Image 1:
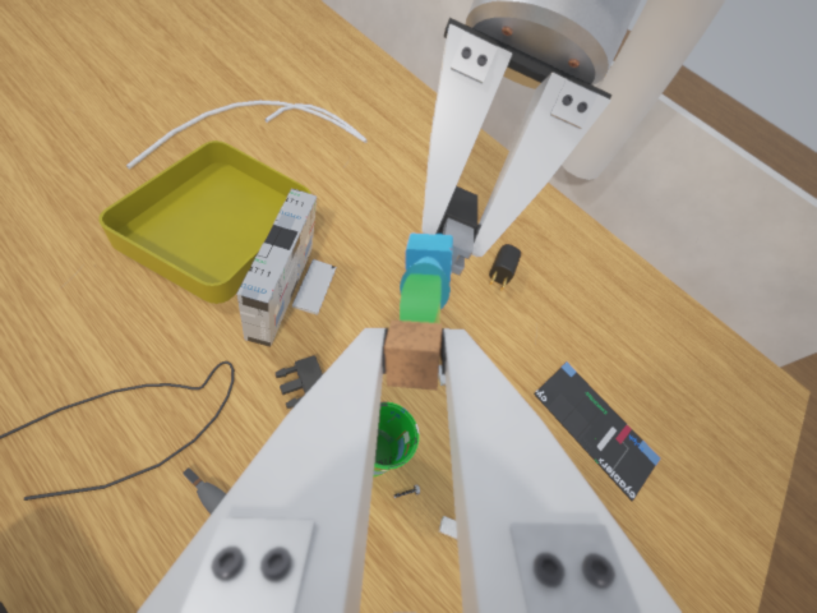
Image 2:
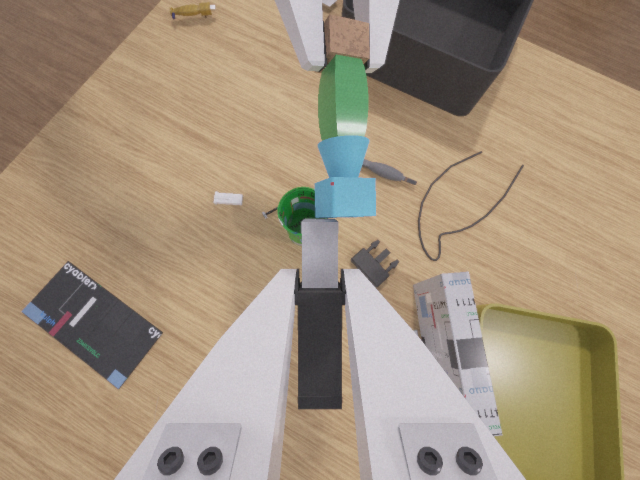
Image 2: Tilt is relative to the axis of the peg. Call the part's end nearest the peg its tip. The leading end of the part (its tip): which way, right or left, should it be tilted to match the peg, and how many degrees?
Left, 2°
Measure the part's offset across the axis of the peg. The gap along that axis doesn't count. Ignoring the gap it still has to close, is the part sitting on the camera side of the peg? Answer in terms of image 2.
No
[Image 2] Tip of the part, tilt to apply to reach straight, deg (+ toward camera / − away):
-3°
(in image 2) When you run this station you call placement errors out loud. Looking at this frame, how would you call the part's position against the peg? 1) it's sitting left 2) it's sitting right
2
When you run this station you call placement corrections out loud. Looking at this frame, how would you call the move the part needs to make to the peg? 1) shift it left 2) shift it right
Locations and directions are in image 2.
1
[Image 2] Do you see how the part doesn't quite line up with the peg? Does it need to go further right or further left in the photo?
It needs to go further left.
